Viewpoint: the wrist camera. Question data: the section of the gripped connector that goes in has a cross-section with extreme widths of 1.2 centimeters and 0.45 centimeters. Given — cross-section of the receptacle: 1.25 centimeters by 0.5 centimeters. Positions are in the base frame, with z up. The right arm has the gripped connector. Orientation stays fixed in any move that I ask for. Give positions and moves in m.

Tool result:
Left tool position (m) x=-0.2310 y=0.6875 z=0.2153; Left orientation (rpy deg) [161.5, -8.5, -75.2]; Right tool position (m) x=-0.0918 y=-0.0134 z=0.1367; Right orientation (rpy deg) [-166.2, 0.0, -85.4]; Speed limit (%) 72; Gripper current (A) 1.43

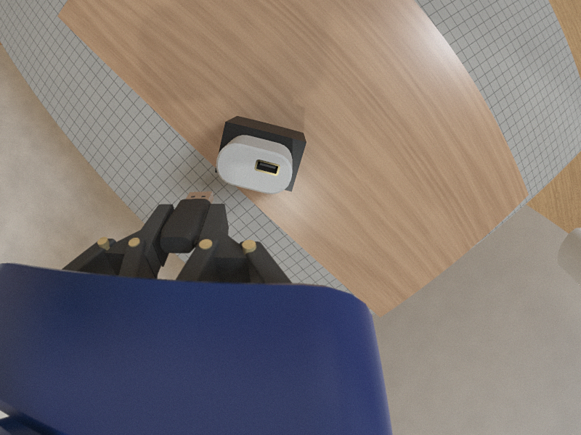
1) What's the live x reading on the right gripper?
-0.0918
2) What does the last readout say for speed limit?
72%
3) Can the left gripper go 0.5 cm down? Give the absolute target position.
x=-0.2310 y=0.6875 z=0.2103
